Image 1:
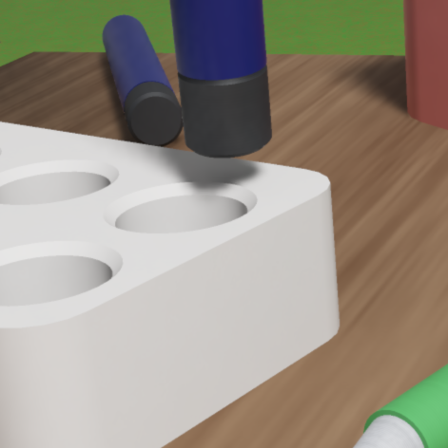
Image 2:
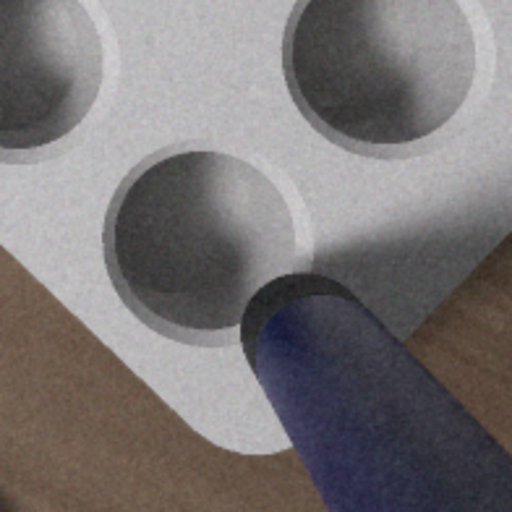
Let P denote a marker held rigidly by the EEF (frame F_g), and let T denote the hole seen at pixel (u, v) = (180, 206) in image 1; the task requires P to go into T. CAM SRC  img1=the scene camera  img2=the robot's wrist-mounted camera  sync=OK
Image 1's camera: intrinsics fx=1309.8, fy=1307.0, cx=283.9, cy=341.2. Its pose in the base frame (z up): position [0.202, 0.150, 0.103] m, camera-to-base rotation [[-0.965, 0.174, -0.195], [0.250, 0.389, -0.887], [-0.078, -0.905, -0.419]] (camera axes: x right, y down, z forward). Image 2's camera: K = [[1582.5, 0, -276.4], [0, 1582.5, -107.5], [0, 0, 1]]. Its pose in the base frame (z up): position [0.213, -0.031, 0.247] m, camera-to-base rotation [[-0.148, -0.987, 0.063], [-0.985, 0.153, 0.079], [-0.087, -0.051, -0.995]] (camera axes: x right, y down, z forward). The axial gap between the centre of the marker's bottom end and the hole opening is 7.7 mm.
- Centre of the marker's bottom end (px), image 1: [229, 143]
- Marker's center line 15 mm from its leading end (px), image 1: [221, 64]
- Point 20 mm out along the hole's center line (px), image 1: [167, 96]
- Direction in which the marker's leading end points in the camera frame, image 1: [0.06, 0.86, 0.51]
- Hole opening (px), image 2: [207, 242]
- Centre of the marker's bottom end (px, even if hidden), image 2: [304, 334]
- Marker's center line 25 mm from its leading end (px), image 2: [342, 385]
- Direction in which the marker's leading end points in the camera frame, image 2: [0.19, 0.05, 0.98]
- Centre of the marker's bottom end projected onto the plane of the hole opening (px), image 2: [288, 321]
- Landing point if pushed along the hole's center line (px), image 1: [232, 182]
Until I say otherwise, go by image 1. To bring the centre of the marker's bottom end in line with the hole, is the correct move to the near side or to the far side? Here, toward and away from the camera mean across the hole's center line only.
Near side
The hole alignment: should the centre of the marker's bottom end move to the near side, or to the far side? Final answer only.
Near side
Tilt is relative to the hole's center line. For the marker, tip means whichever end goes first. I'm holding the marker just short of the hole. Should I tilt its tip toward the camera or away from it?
Toward the camera.
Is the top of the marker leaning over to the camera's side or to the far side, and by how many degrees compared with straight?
To the camera's side, 6 degrees.
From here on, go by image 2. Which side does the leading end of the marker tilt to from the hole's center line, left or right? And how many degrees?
Right, 6°
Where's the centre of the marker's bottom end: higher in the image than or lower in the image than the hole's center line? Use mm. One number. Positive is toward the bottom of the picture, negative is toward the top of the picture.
10
